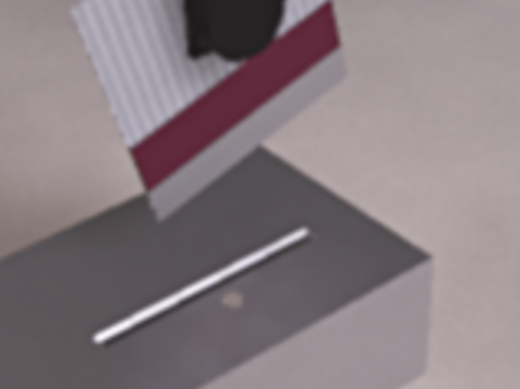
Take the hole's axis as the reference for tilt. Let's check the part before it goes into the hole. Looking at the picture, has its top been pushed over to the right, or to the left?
Left
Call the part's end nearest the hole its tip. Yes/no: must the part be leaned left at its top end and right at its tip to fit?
no
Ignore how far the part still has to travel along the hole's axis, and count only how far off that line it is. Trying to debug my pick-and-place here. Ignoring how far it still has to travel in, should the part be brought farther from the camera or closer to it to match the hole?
Closer
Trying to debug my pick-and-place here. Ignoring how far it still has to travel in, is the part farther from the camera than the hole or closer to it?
Farther
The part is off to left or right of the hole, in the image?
Right
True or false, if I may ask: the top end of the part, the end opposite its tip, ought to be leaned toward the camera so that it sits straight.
False
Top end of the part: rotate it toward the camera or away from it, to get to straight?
Away
